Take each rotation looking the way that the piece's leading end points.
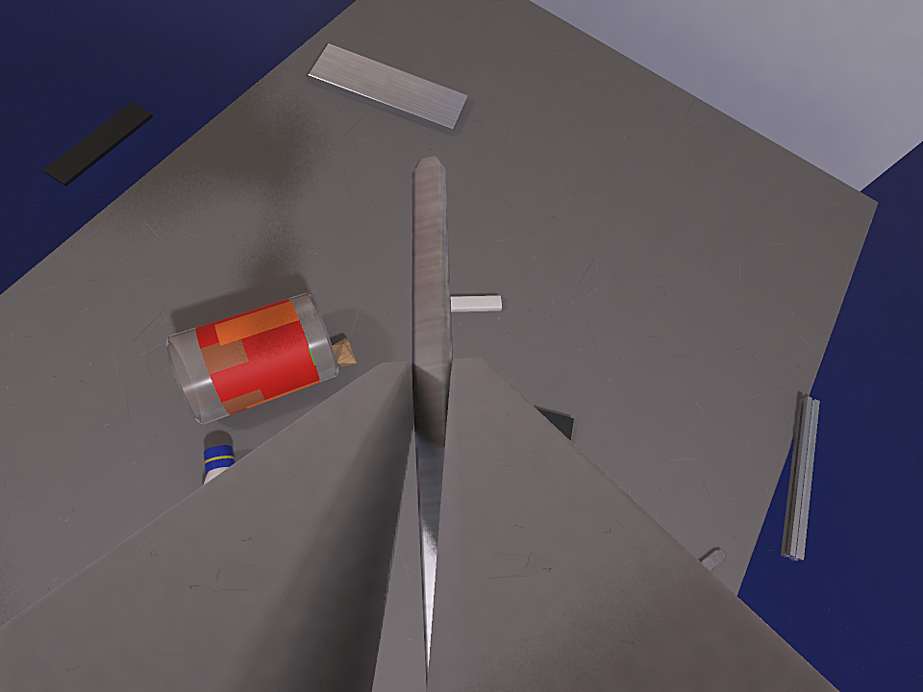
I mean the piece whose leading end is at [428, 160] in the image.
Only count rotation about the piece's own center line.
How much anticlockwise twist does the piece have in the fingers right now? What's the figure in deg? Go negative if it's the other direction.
16.1
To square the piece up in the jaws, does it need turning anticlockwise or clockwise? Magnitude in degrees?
Clockwise, 16.1°
